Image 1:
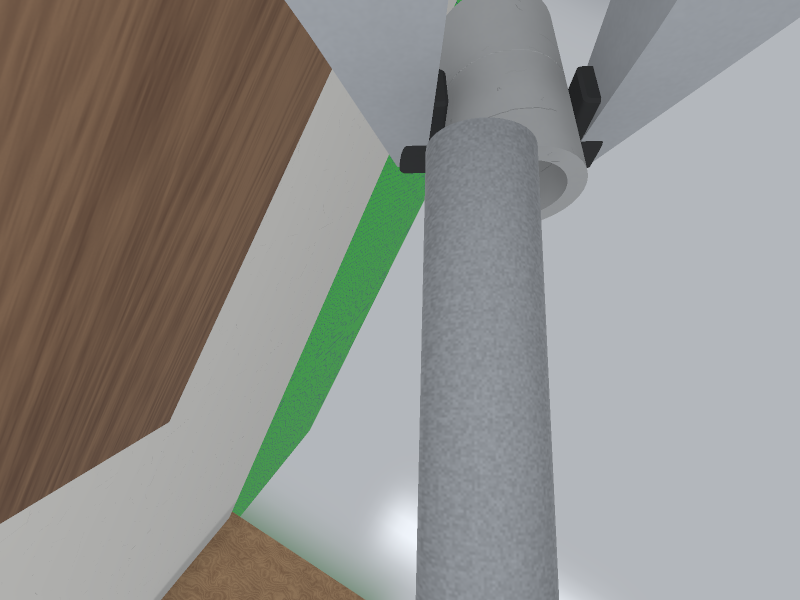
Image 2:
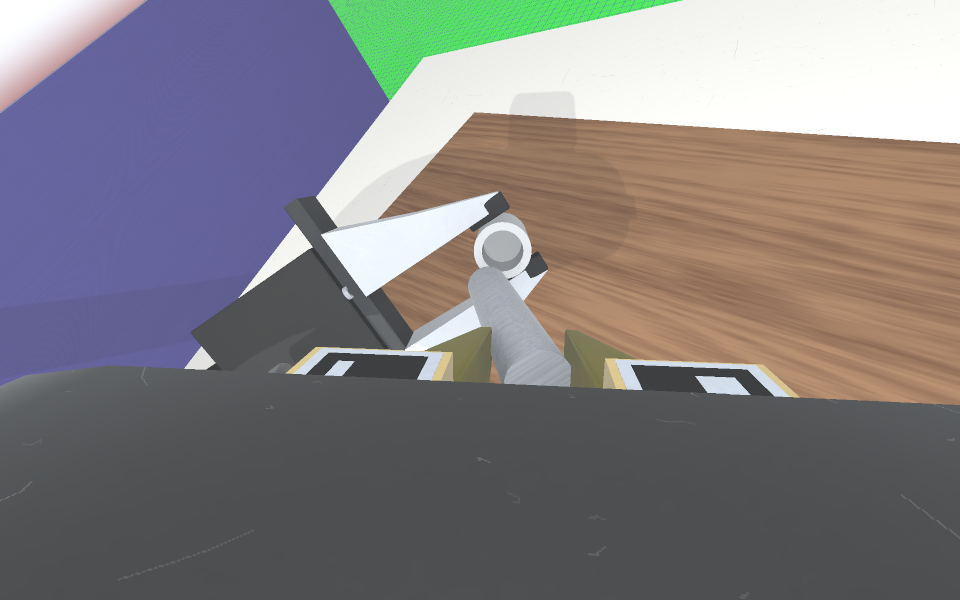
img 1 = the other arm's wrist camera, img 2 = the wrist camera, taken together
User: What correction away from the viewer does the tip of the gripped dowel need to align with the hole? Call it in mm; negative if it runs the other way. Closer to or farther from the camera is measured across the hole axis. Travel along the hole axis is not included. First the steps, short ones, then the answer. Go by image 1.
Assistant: Tip at [480, 151], hole at [517, 191]
Gap along the axis ≈ 1.5 mm
Pushed straight in, it lands at [479, 142]
Its miss has a component of 55.4 px toward the viewer
Scale that way ≈ 4.48 px/mm
Offset = 55.4 / 4.48 = 12.4 mm
Answer: 12.4
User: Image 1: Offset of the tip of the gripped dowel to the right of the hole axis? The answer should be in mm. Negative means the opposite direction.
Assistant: -4.0
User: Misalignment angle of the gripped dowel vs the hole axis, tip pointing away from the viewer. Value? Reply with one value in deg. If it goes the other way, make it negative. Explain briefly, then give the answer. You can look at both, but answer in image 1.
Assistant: If it were straight, the gripped dowel would be seen about 51° from end-on
It's seen about 58° from end-on
Its rear end leans 58 - 51 = 7° away from the viewer, so its tip points toward the viewer
Answer: -7
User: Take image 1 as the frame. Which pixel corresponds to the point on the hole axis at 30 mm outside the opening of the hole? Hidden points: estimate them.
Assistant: [551, 394]
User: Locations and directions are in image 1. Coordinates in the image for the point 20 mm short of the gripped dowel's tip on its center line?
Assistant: [482, 305]
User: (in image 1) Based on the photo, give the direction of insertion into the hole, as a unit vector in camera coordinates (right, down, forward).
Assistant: [-0.05, -0.92, 0.39]
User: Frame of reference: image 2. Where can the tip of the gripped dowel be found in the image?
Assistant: [487, 286]
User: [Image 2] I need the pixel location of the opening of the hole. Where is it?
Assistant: [502, 251]
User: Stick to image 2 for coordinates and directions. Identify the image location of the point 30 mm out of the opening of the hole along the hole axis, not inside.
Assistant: [502, 270]
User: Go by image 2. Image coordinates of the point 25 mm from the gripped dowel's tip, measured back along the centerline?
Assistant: [498, 306]
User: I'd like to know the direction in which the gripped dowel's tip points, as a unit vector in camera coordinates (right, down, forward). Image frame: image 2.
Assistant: [-0.10, -0.26, 0.96]
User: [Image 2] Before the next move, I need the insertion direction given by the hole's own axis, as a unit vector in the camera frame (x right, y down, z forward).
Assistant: [0.06, -0.27, 0.96]
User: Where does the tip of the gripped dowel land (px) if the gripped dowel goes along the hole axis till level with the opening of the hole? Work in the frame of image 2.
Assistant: [487, 284]
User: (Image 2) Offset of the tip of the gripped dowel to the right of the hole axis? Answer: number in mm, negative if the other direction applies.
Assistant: -4.9
